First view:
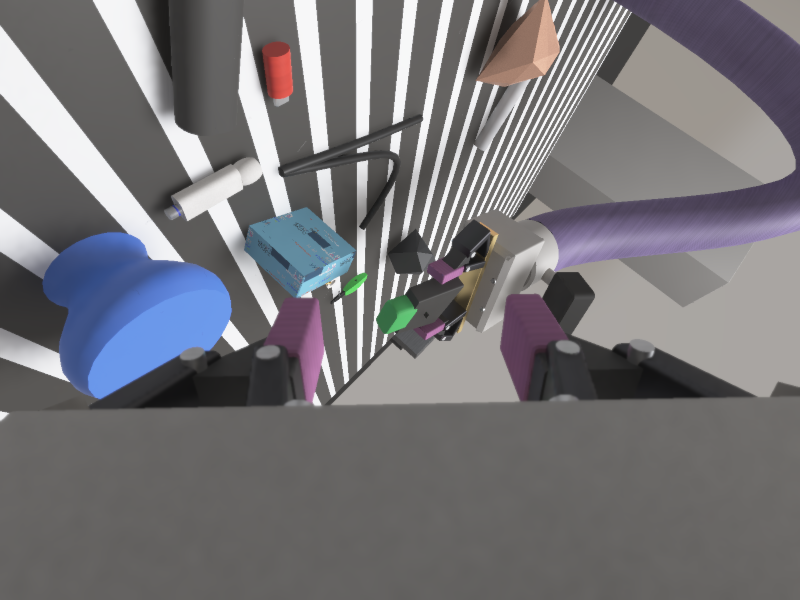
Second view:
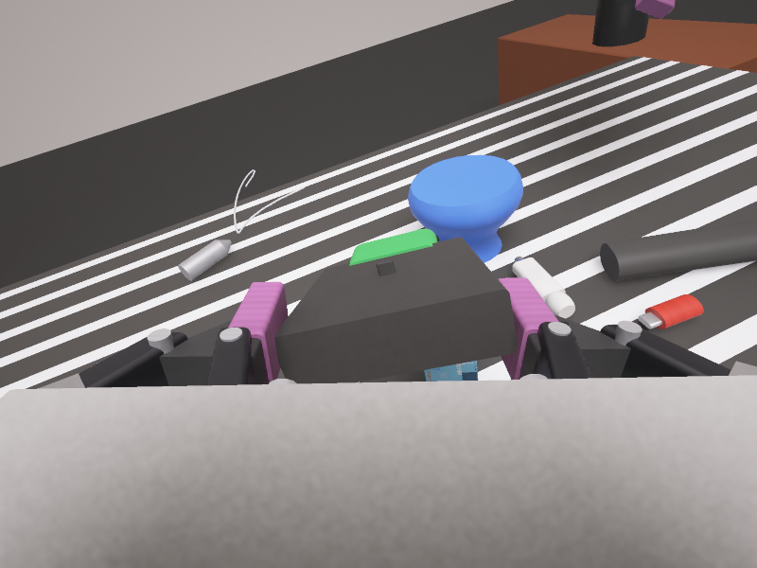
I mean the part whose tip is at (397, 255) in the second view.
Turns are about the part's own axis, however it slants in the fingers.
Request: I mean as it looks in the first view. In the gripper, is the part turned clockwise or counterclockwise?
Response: clockwise
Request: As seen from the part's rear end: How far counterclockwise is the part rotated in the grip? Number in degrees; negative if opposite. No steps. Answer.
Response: 15
